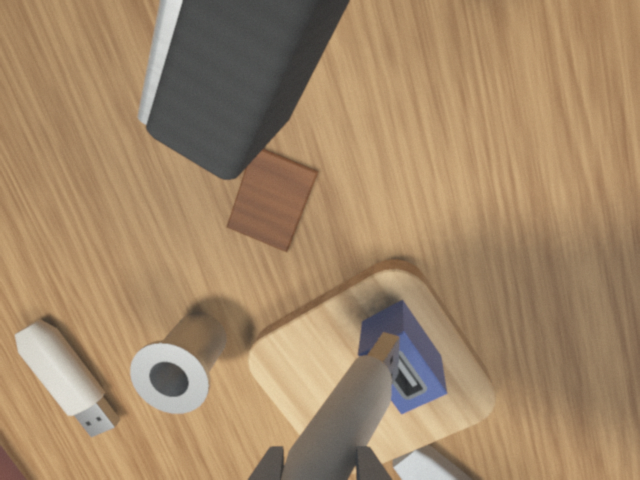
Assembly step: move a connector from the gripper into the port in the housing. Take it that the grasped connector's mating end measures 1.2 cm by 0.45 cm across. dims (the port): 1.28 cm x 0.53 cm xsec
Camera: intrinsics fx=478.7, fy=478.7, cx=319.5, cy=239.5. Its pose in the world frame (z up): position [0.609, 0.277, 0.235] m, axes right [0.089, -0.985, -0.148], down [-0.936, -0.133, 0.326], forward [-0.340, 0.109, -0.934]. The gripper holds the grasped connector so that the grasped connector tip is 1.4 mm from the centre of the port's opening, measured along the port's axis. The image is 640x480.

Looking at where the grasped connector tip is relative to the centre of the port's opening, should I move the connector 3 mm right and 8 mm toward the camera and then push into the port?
No. That move goes the wrong way. Swing the connector's back end 21 degrees right and 5 degrees toward the camera, pivoting on its tip. Turn it 35 degrees counterclockwise, as seen from its back end. Move the connector 3 mm right and 8 mm away from the camera. Then slide it straight in.

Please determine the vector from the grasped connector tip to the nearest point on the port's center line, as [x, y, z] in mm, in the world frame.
[-7.1, -4.0, 0.0]

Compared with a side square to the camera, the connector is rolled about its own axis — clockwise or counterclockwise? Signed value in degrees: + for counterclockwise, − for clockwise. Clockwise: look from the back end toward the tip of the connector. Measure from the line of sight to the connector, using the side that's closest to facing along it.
24

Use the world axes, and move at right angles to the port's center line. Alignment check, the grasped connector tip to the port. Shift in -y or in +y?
-y

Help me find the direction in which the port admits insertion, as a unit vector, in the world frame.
[0.00, 0.00, -1.00]

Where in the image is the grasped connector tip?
(391, 352)

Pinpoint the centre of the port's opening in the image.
(402, 375)

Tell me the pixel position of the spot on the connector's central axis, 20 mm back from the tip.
(358, 403)

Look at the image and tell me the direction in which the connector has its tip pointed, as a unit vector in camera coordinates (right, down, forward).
[0.48, -0.39, 0.79]

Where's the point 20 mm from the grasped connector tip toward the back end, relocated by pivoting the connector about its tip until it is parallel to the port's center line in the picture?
(390, 403)

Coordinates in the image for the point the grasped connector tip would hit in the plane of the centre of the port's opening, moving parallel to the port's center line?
(391, 349)

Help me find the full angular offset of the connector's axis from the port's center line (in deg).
21
